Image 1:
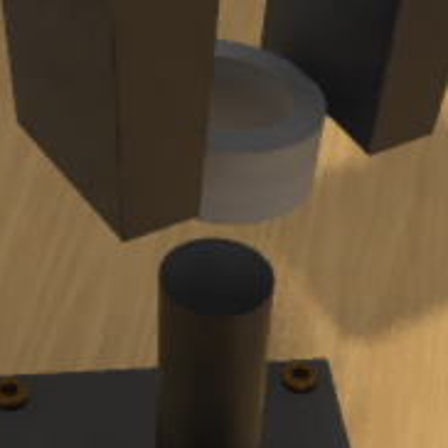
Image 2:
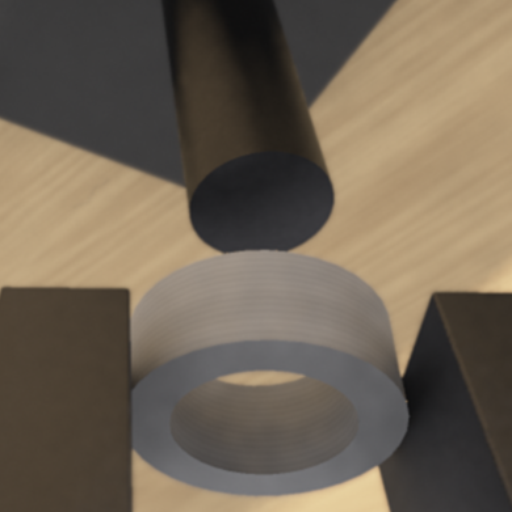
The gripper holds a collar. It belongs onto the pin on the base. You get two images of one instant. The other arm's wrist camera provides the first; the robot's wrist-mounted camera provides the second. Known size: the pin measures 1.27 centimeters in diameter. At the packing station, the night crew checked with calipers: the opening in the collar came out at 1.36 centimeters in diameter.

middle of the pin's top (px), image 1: (216, 276)
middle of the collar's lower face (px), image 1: (214, 166)
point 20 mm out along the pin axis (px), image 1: (225, 113)
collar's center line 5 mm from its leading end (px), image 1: (220, 122)
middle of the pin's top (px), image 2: (261, 207)
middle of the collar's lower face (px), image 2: (258, 335)
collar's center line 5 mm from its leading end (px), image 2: (261, 389)
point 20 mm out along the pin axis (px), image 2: (305, 405)
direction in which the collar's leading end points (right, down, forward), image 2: [0.04, -0.67, 0.74]
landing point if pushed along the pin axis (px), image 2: (239, 236)
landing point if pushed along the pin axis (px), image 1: (210, 252)
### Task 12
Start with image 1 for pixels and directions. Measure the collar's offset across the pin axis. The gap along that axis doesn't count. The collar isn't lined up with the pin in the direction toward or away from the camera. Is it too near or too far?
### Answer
Too far
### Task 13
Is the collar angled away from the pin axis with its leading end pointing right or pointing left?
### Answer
left
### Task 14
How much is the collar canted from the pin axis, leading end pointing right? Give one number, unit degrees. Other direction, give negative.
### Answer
-4
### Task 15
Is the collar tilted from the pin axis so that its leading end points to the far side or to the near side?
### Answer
near side
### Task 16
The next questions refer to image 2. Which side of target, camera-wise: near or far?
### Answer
Far.
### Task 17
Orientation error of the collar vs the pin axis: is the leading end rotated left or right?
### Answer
right
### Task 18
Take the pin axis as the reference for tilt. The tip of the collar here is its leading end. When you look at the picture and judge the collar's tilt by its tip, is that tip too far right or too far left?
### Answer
The tip is too far right.
